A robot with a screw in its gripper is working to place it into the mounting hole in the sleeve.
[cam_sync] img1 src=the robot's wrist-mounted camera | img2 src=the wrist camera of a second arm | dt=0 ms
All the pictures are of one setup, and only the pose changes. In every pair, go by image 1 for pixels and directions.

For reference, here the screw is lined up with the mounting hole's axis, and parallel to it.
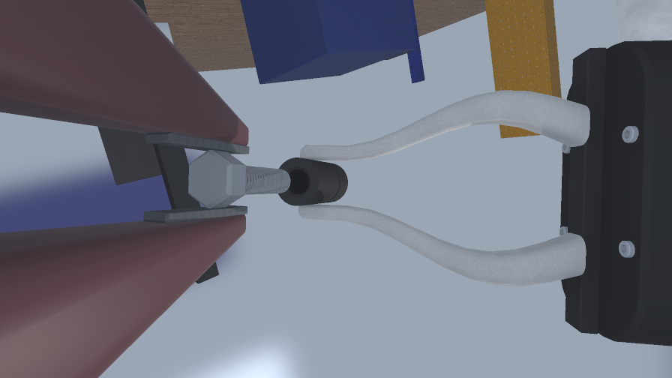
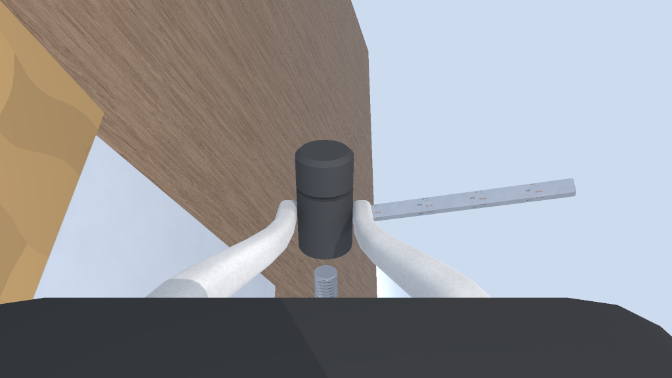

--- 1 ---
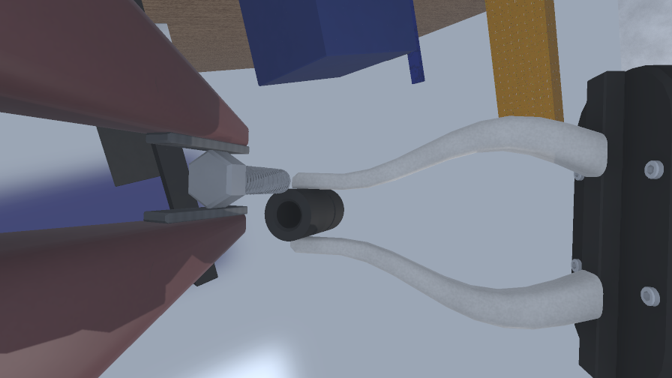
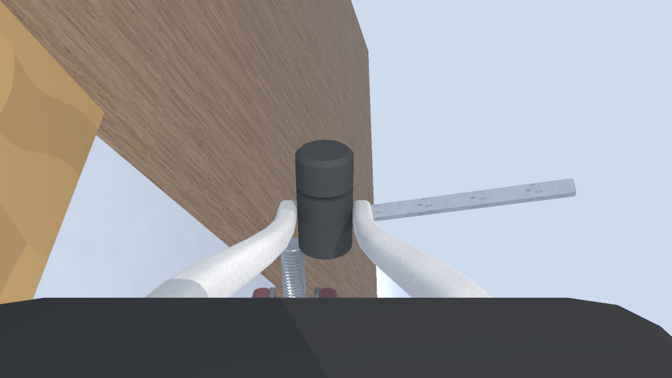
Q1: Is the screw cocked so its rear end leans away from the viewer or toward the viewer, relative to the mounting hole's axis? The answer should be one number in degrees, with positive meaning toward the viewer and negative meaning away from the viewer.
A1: 0
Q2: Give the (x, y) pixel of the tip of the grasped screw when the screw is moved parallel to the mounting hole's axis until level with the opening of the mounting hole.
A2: (282, 181)
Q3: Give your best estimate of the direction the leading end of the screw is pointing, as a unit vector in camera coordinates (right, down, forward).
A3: [0.36, 0.01, 0.93]

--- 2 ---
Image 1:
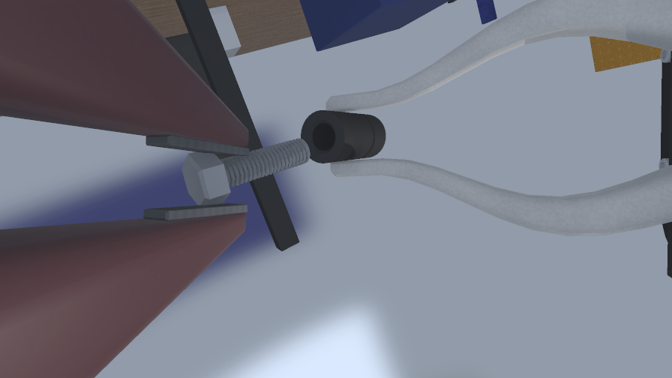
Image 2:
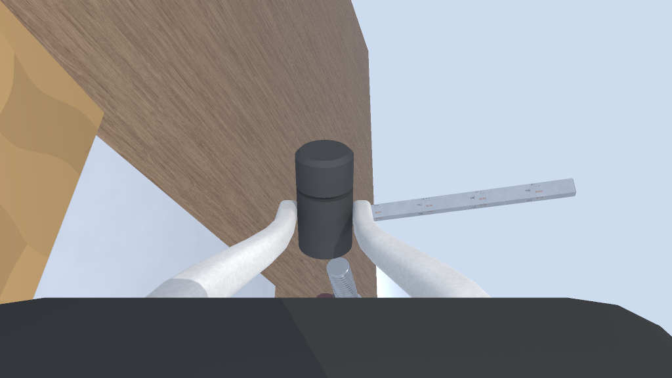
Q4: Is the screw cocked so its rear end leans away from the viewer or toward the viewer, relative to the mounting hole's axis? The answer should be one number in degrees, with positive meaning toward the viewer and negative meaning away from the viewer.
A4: -17
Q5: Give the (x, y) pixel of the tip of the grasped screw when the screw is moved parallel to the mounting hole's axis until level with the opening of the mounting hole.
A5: (320, 149)
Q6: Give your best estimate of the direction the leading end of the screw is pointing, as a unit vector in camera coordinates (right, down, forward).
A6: [0.73, -0.29, 0.62]
